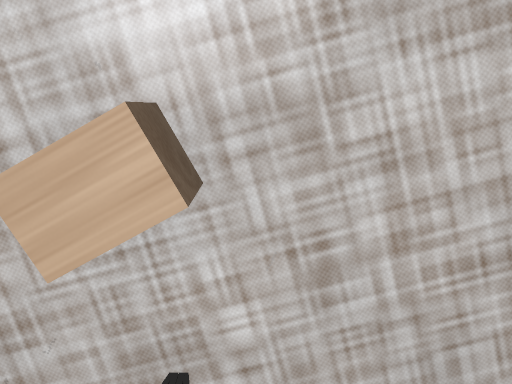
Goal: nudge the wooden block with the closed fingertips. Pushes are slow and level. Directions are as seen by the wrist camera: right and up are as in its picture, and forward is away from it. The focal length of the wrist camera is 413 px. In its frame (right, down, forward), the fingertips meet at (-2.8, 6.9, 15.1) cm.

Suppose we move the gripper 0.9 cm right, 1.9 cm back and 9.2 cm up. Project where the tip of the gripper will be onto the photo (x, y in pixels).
(195, 120)

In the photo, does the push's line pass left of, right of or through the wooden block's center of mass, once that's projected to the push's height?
Right of it

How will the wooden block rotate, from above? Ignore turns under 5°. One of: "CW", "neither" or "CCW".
CCW

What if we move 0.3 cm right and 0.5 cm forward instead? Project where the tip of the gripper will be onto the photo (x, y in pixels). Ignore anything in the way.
(190, 375)

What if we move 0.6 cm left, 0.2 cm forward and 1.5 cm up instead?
(164, 339)

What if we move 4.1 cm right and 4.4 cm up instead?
(291, 260)
